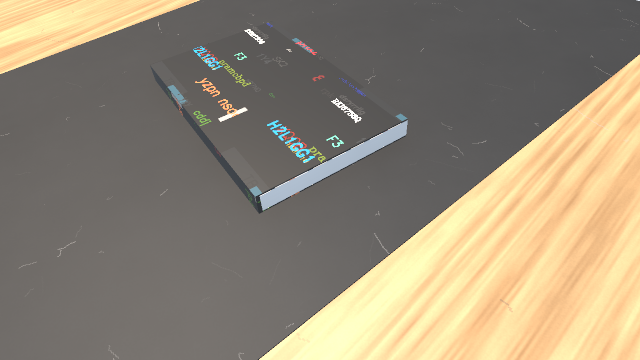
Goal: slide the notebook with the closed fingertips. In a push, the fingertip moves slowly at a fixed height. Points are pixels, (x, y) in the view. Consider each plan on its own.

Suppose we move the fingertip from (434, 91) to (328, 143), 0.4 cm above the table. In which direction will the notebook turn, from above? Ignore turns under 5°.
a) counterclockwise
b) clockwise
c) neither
b

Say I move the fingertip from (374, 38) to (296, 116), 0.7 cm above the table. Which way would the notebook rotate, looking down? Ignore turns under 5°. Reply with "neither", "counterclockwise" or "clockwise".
clockwise

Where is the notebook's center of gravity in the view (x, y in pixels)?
(267, 97)

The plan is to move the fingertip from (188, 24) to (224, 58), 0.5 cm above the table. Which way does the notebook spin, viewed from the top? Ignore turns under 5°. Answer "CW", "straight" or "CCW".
straight

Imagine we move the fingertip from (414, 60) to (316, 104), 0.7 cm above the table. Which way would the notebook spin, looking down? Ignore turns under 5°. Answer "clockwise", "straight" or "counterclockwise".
clockwise

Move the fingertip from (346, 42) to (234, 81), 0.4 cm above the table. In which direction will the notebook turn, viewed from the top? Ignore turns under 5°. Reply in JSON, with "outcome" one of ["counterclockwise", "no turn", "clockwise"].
{"outcome": "counterclockwise"}

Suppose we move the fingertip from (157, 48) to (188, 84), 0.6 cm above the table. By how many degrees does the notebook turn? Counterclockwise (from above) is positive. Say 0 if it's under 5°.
11

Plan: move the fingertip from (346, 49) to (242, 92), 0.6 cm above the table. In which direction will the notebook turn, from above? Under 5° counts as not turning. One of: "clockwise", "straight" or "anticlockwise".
anticlockwise

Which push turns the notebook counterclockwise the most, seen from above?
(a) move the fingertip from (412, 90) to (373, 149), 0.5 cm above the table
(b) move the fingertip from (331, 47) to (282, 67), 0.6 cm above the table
(b)

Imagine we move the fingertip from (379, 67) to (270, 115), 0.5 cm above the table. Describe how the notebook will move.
It slides, and turns clockwise by about 25° (seen from above).

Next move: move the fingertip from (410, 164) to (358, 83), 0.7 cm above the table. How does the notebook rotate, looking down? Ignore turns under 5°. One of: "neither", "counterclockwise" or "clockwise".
counterclockwise

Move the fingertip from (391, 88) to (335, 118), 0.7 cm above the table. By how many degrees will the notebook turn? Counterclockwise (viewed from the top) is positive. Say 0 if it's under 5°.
-18

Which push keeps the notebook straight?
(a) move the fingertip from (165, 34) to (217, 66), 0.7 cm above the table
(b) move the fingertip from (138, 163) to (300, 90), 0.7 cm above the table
(a)
